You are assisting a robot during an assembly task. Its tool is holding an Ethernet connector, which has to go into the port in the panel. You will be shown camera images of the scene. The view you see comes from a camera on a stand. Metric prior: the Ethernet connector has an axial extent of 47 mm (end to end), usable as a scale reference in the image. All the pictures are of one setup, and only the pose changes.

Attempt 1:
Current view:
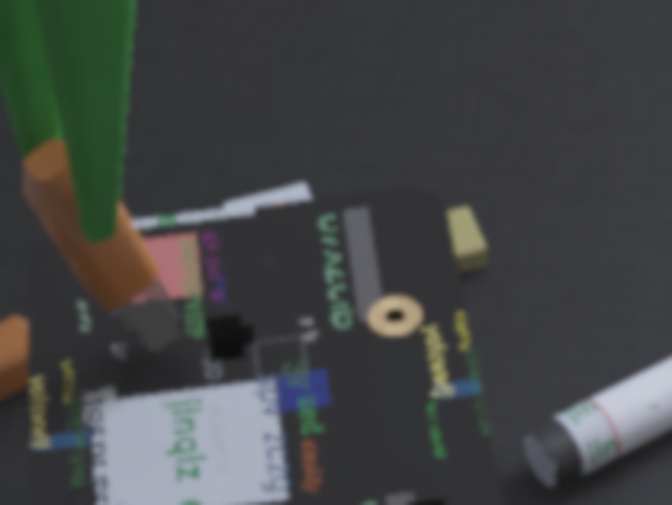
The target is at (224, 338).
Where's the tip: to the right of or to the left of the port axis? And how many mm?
13.1 mm left

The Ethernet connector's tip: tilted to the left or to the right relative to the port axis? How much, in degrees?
15° right

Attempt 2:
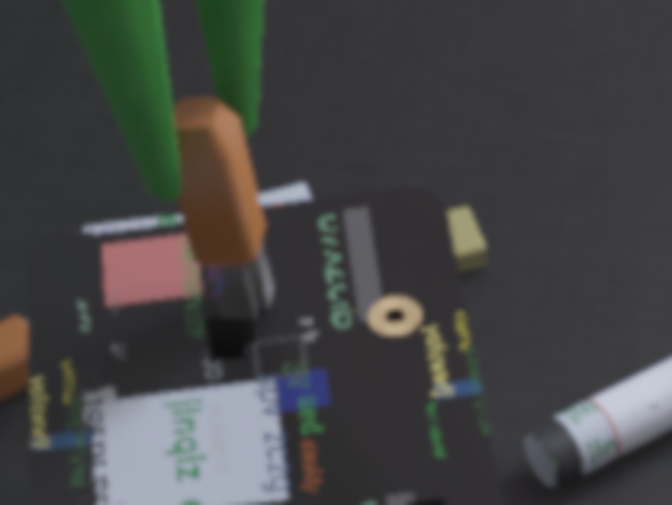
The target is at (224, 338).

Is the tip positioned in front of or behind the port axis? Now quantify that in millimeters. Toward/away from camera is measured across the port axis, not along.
9.2 mm behind

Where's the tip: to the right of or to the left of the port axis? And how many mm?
5.1 mm right

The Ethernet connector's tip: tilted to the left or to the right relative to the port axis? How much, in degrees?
4° right

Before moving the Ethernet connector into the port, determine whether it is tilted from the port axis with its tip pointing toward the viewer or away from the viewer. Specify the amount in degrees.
2° toward

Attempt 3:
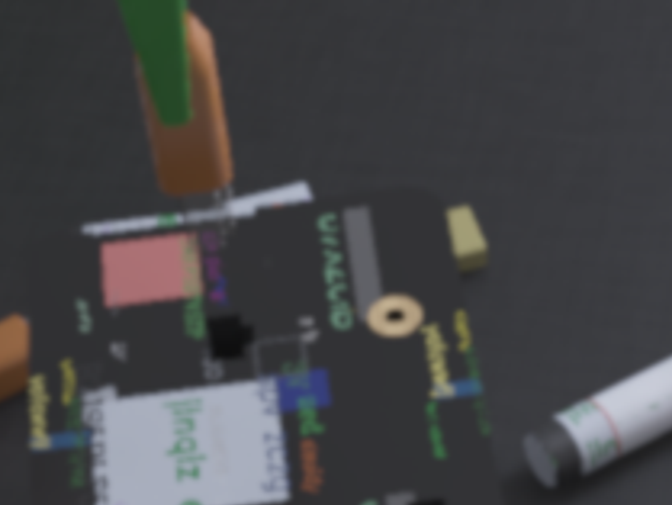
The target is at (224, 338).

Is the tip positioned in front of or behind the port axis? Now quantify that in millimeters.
0.0 mm

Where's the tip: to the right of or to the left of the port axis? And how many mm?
0.0 mm

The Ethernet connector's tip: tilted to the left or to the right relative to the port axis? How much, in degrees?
0°

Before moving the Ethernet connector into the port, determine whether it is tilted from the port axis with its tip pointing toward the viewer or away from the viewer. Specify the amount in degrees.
0°

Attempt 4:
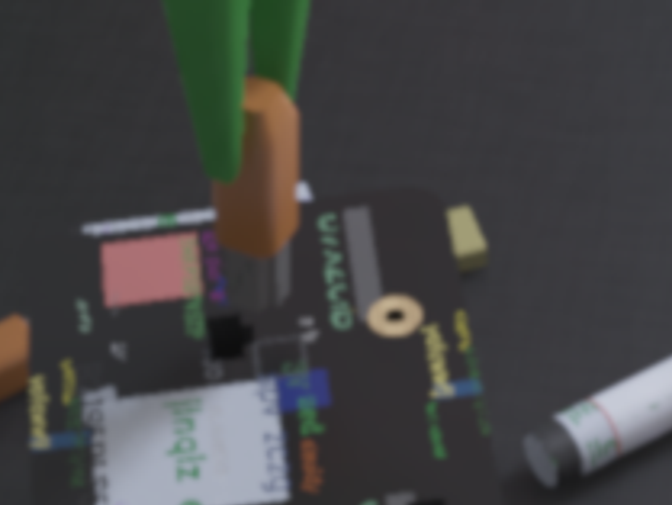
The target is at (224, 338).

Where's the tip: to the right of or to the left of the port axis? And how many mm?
7.8 mm right

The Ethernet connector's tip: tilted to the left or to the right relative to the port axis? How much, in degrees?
6° left

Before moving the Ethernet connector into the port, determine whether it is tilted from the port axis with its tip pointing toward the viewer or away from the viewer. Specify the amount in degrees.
2° toward

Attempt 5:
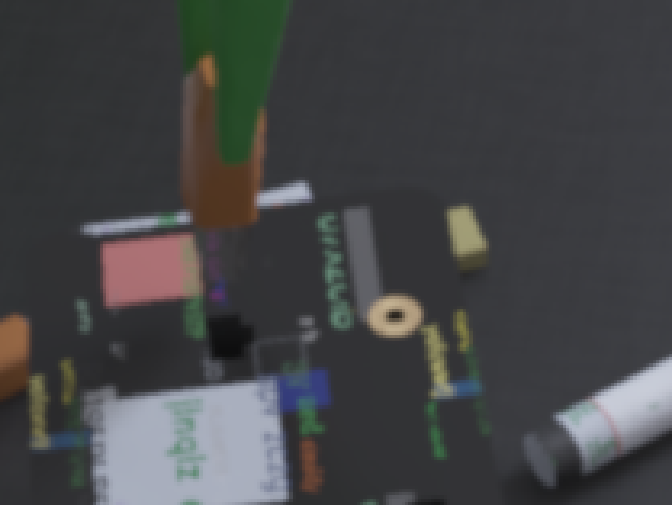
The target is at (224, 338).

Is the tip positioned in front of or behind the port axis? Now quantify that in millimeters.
9.0 mm behind

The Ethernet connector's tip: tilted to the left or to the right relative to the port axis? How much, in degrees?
9° left

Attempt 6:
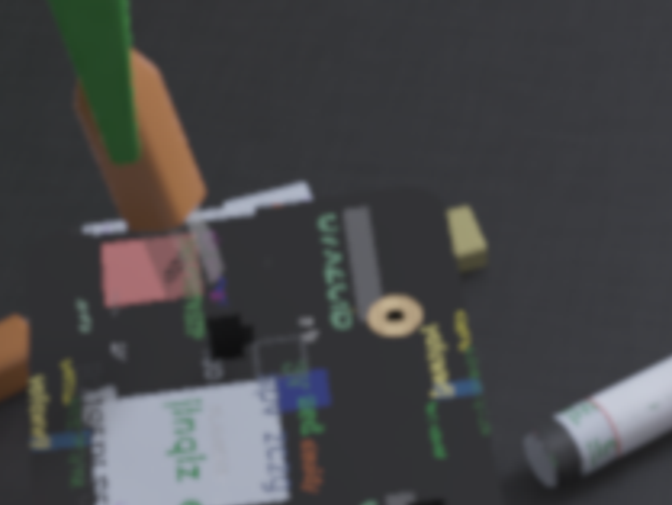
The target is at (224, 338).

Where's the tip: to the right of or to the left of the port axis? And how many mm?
3.8 mm left

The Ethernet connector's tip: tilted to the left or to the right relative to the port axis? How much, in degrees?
10° right

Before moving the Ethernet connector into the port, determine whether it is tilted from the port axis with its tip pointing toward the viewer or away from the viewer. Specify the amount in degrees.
15° toward

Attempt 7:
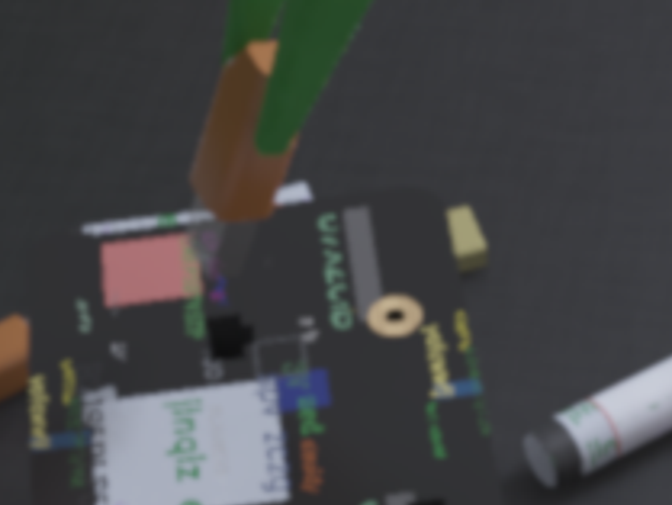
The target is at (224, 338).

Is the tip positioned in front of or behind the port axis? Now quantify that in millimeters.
0.2 mm behind

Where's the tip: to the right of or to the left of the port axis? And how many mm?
0.1 mm right

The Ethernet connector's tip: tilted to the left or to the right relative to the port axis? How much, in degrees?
21° left

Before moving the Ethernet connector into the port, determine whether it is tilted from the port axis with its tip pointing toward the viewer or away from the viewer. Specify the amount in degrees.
0°

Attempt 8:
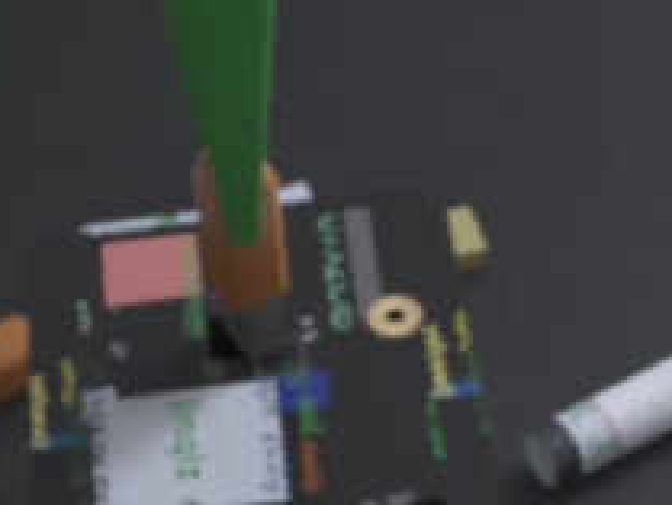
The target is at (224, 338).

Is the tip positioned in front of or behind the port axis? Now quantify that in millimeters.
1.5 mm in front

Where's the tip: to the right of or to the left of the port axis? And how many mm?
5.4 mm right

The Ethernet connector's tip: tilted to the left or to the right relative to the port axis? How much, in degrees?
2° left

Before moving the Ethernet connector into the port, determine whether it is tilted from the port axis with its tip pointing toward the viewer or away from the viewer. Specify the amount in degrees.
0°
